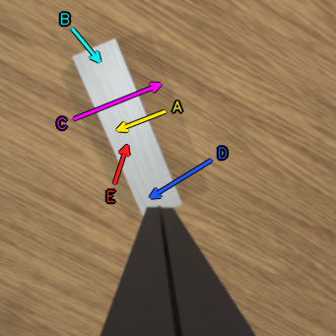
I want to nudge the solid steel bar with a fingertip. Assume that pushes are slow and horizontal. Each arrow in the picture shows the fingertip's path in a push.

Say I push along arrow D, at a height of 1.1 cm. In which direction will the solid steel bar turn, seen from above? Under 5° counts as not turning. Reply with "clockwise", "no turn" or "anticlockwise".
clockwise
